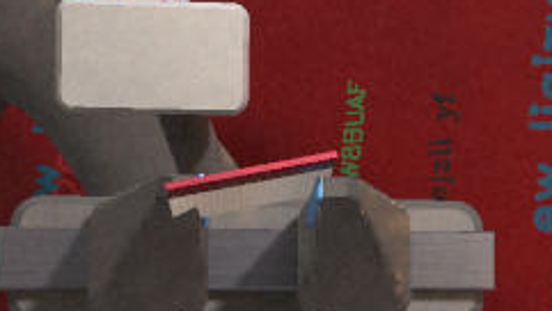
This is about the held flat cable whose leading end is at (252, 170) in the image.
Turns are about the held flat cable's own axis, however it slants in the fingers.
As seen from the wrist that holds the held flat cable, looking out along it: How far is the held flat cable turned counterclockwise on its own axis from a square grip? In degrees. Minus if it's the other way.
-12
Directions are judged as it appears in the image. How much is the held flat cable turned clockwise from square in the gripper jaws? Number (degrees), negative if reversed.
-12
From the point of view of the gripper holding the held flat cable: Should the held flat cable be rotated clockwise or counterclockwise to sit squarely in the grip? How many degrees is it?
12 deg counterclockwise
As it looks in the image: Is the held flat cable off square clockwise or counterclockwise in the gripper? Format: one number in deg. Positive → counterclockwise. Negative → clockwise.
12
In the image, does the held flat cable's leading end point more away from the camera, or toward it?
Toward
